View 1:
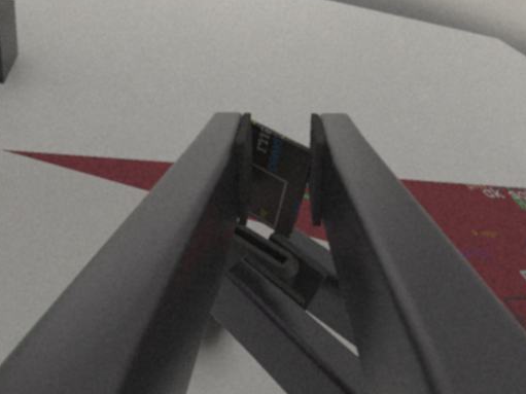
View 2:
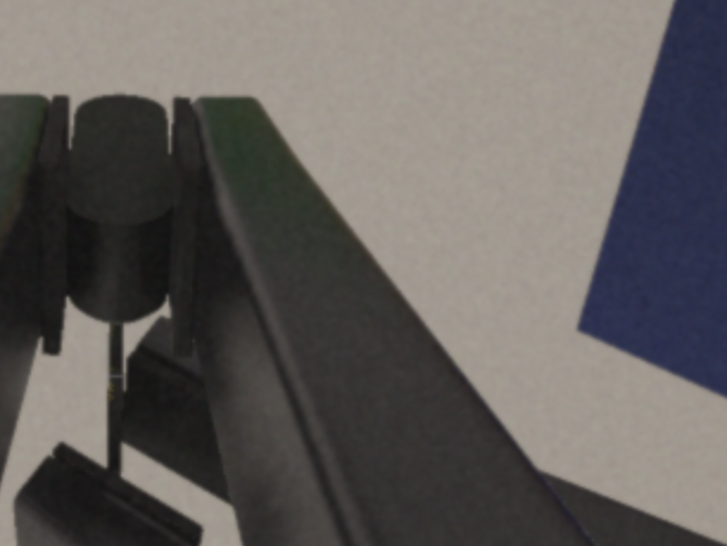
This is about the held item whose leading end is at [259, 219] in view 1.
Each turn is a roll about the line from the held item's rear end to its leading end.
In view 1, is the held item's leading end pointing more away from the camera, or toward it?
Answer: Away
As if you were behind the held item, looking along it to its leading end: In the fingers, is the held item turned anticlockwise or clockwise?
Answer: Clockwise
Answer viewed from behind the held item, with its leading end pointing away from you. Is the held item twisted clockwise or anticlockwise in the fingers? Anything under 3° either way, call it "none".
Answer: Clockwise
